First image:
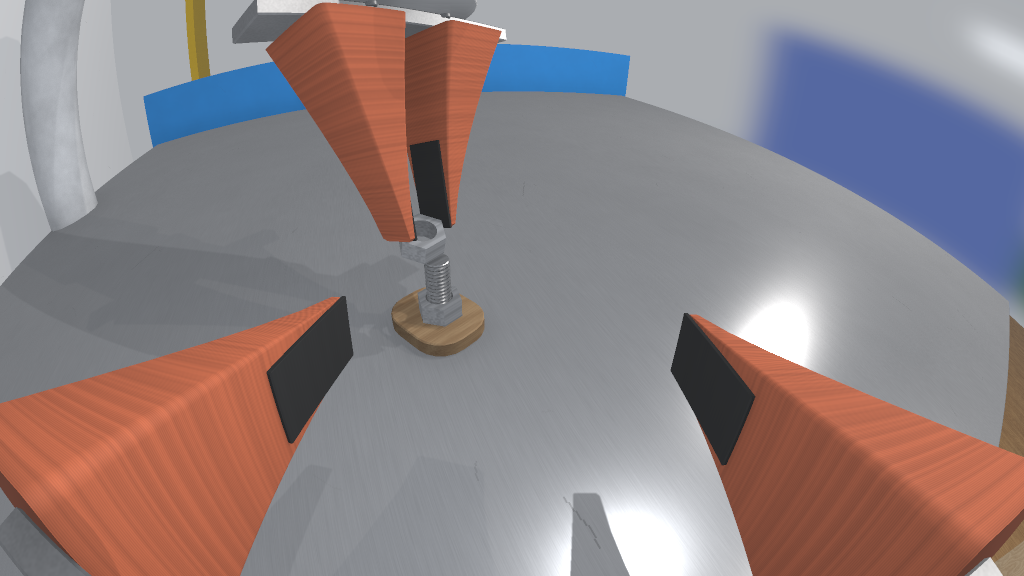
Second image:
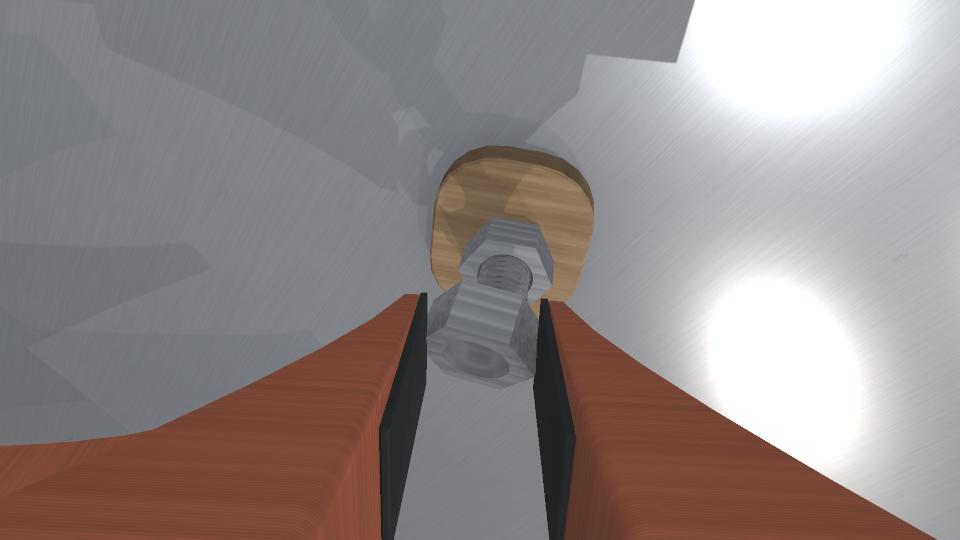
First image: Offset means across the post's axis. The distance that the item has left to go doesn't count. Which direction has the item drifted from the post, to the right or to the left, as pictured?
It has drifted to the left.
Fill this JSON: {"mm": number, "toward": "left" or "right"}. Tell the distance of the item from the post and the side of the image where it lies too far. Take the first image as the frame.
{"mm": 5.6, "toward": "left"}
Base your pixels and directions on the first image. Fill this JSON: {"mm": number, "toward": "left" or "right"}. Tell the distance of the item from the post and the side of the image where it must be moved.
{"mm": 5.6, "toward": "right"}
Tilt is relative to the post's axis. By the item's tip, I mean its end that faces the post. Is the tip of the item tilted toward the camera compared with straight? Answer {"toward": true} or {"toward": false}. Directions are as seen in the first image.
{"toward": false}
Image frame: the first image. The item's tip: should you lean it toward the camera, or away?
toward
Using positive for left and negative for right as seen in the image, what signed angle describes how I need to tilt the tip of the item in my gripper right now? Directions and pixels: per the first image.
-6.7°
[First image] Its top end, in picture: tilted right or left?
right
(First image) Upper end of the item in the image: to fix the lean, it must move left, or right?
left
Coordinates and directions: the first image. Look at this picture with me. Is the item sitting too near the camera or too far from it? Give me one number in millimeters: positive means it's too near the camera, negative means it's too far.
-5.2 mm
